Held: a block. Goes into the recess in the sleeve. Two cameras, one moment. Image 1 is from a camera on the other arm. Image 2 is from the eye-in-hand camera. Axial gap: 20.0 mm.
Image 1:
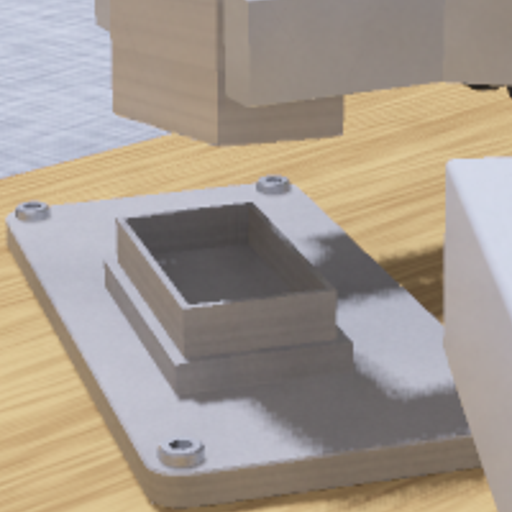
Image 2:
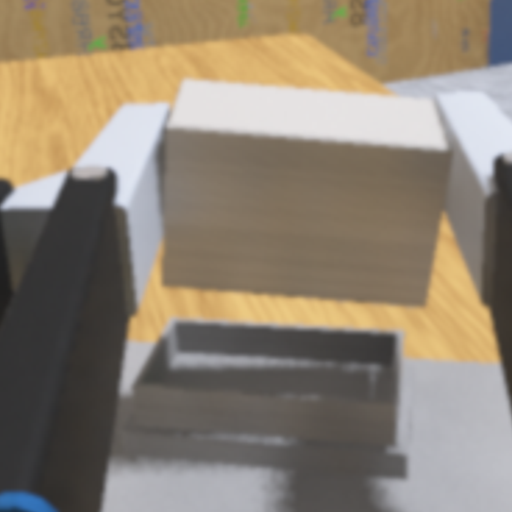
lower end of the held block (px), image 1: (222, 125)
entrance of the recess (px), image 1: (220, 251)
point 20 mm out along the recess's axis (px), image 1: (217, 135)
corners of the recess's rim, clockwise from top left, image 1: (124, 218), (248, 204), (326, 288), (188, 305)
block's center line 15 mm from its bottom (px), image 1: (221, 33)
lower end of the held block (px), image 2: (293, 265)
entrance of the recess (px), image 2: (273, 357)
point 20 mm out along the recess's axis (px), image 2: (268, 259)
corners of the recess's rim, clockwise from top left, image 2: (174, 320), (397, 333), (389, 400), (139, 383)
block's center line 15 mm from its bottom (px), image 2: (301, 187)
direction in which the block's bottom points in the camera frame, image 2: [-0.08, 0.90, 0.43]
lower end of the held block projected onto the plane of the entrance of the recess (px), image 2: (297, 365)
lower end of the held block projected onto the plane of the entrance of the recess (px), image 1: (225, 241)

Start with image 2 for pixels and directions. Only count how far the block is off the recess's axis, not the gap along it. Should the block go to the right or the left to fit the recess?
It should go to the left.

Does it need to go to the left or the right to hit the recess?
left

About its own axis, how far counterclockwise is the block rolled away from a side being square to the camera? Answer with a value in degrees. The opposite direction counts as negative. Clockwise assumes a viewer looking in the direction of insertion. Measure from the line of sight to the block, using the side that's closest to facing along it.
3

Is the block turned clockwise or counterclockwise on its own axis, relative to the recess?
counterclockwise

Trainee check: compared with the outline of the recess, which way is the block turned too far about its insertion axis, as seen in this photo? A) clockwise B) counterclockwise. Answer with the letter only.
B

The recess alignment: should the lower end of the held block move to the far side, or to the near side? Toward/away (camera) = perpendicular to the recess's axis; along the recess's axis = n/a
far side

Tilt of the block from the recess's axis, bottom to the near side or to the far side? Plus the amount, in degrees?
4 degrees to the far side

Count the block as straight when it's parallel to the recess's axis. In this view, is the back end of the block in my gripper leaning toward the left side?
No

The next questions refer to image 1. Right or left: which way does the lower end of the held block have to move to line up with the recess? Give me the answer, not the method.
left

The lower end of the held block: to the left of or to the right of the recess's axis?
right
